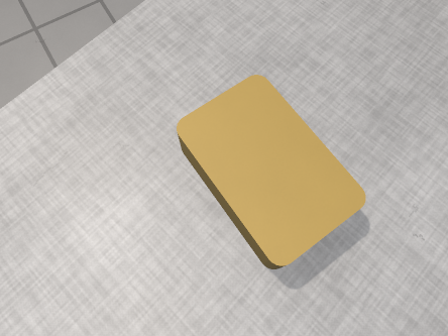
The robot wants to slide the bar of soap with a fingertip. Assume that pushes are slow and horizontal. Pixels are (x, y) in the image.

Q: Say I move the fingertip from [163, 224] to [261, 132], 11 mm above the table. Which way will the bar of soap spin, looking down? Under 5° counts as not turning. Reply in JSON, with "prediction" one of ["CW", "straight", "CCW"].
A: {"prediction": "CW"}
